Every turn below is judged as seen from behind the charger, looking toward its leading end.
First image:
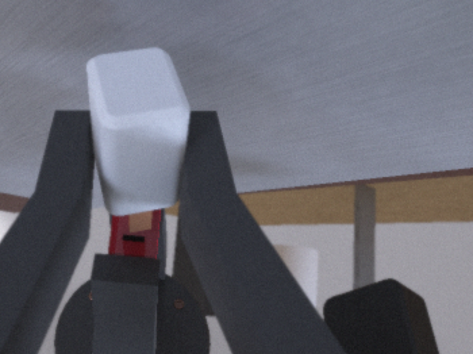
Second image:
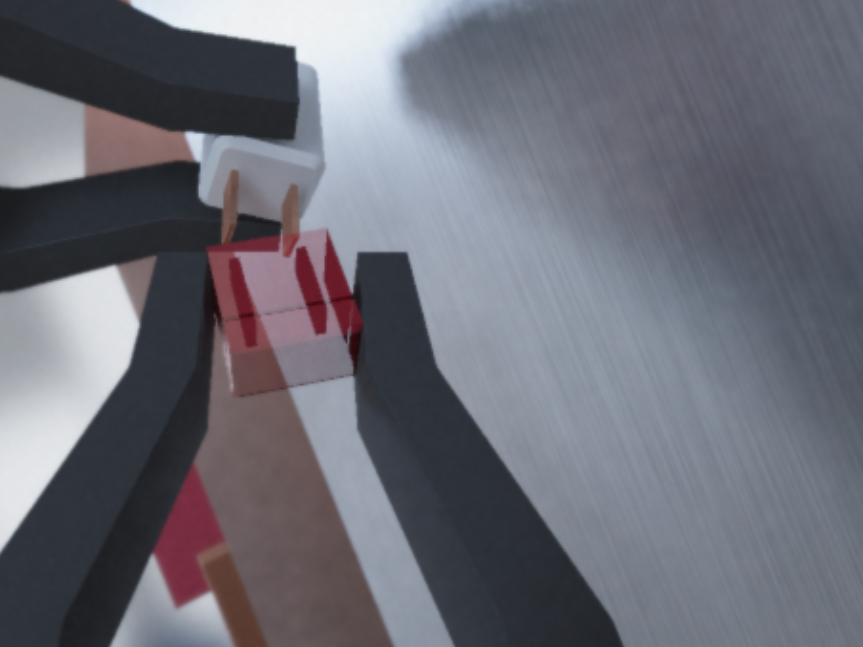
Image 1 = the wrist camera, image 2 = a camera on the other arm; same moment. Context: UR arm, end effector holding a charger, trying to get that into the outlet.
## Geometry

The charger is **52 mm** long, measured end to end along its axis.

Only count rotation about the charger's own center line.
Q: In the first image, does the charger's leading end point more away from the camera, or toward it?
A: away
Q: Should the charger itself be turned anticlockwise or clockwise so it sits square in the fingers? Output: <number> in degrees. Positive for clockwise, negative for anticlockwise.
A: 12.4
